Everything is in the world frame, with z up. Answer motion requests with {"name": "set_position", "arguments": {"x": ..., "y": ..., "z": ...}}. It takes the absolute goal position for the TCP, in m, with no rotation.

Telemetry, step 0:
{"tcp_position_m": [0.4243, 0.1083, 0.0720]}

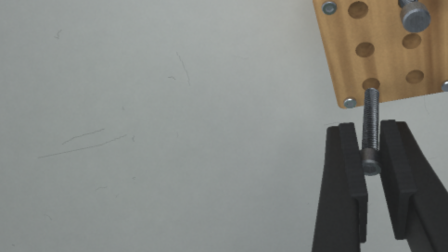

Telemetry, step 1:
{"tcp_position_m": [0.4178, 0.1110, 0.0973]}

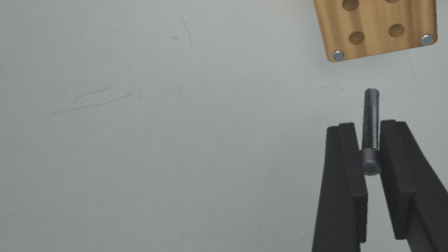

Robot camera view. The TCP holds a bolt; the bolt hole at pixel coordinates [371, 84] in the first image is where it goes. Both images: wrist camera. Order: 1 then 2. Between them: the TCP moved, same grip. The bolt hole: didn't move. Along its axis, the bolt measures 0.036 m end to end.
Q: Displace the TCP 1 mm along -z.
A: {"name": "set_position", "arguments": {"x": 0.4178, "y": 0.1110, "z": 0.0963}}
